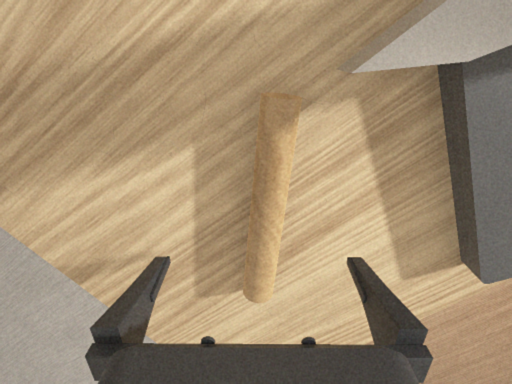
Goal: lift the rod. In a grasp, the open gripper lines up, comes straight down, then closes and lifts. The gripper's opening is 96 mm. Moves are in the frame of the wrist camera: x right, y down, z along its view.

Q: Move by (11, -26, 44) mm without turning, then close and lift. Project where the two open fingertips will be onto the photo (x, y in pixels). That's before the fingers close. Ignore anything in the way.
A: (204, 206) and (342, 207)

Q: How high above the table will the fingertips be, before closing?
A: 10 mm

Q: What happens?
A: It's held firmly, and lifts cleanly.

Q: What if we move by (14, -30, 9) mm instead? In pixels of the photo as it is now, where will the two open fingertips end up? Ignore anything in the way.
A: (199, 203) and (366, 203)

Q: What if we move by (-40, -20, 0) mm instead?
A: (97, 222) and (273, 222)

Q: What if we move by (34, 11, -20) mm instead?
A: (228, 291) and (430, 291)

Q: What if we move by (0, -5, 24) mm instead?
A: (181, 242) and (334, 242)

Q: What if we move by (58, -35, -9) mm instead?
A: (277, 195) and (463, 195)

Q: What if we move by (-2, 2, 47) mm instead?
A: (186, 247) and (322, 247)

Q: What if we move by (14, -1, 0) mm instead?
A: (195, 257) and (372, 258)
